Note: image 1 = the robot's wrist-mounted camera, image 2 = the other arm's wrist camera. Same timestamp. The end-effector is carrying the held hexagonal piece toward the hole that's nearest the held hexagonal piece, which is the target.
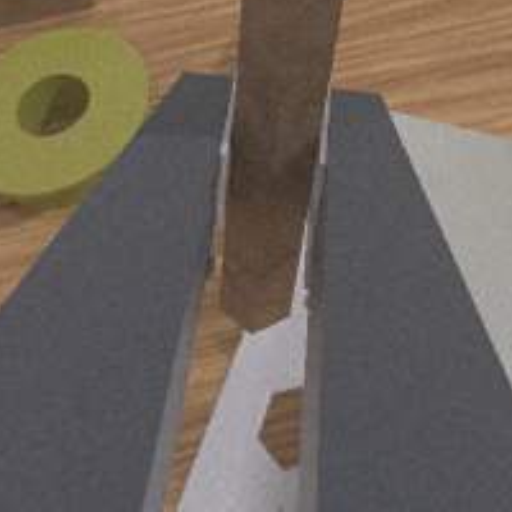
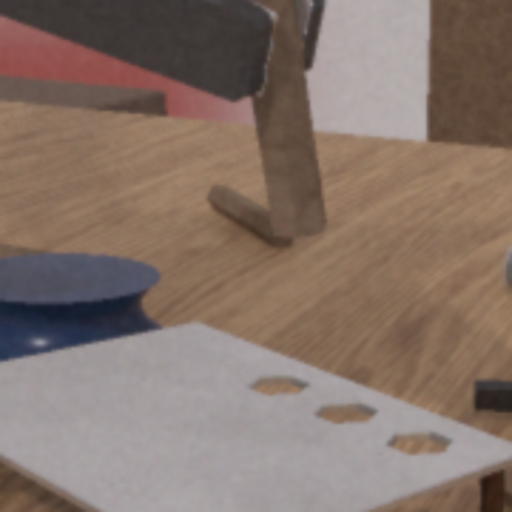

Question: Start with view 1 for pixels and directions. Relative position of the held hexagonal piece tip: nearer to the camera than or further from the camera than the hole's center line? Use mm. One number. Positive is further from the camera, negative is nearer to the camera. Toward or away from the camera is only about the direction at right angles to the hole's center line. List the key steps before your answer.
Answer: View 1: leading end at (256, 291), hole at (296, 424)
View 2: leading end at (300, 228), hole at (278, 385)
Let g be the gap along the axis, d the offset away from view 1's camera, and s the offset to the right in view 1
s ≈ -1.5 mm
In view 1 it looks 18.6 mm out along the axis: 0.38 g + 0.93 d + 0.01 s = 18.6
In view 2 it looks 34.5 mm out along the axis: 0.94 g - 0.1 d - 0.31 s = 34.5
Solving: g = 36.7 mm, d = 5.0 mm
Answer: 5.0
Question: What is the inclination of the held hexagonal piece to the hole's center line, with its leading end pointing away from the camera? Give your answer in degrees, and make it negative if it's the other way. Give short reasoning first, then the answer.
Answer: Leading end at (256, 291)
50 mm back along its center line: (279, 109)
If it were straight, that would be at (211, 93)
The difference has a component of 30.3 px nearer to the camera
At about 6.52 px/mm, that's 30.3 / 6.52 = 4.6 mm
Its back end leans asin(4.6 / 50) = 5° that way, so its leading end points further from the camera
Answer: 5
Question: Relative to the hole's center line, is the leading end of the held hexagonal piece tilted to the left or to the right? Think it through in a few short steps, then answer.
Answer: Leading end at (256, 291)
50 mm back along its center line: (279, 109)
If it were straight, that would be at (211, 93)
The difference has a component of 61.8 px to the right
At about 7.92 px/mm, that's 61.8 / 7.92 = 7.8 mm
Its back end leans asin(7.8 / 50) = 9° that way, so its leading end points to the left
Answer: left
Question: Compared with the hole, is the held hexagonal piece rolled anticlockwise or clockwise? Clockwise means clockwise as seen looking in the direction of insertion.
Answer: anticlockwise
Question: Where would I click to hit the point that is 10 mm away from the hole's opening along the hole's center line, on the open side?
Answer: (290, 398)
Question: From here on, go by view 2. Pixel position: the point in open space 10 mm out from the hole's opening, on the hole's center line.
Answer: (277, 343)
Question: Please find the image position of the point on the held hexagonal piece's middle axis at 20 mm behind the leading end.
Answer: (286, 139)
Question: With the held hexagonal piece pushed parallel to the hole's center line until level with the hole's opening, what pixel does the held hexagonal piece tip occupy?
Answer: (302, 385)
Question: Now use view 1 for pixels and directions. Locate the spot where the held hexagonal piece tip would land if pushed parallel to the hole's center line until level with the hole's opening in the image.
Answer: (281, 396)
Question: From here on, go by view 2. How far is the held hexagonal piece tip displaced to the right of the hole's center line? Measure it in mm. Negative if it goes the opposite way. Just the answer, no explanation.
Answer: 5.4
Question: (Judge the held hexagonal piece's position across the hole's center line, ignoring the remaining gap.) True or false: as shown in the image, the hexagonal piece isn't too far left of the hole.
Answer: True
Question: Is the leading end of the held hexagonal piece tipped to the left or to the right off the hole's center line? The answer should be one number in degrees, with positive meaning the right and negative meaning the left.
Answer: 8
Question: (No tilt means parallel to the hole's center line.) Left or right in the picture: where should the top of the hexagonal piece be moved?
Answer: Right
